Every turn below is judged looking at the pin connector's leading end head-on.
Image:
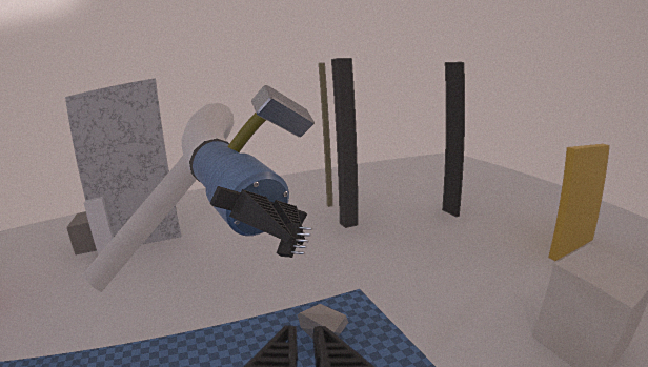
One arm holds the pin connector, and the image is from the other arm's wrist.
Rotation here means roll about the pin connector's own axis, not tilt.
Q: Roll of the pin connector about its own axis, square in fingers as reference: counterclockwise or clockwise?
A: Clockwise
